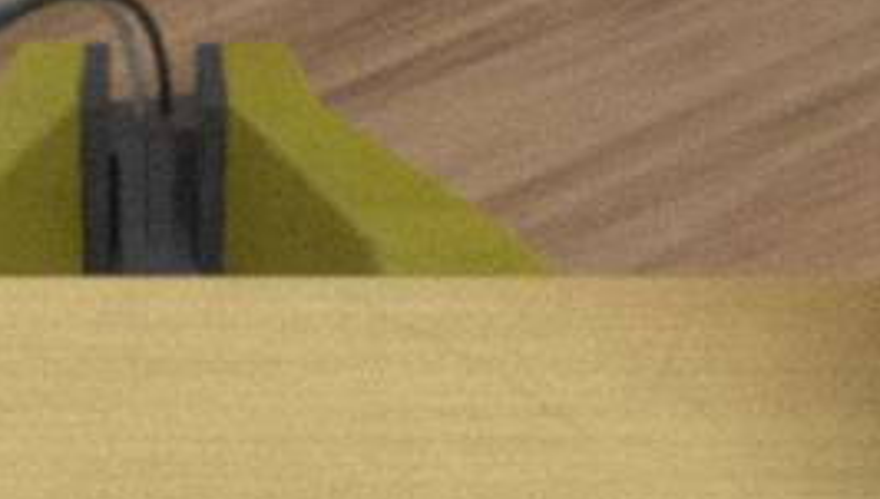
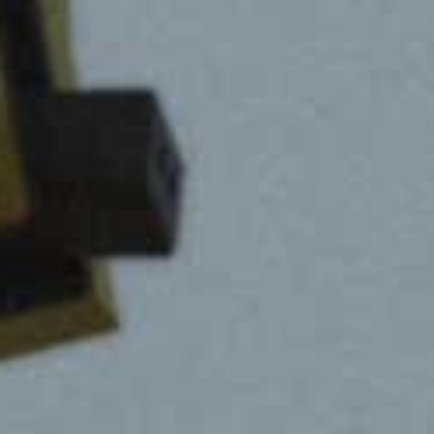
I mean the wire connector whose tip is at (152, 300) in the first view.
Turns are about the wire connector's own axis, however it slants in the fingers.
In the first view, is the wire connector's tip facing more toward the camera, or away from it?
away

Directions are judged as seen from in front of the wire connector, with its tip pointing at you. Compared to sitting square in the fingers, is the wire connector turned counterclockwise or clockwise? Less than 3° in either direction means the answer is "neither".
clockwise
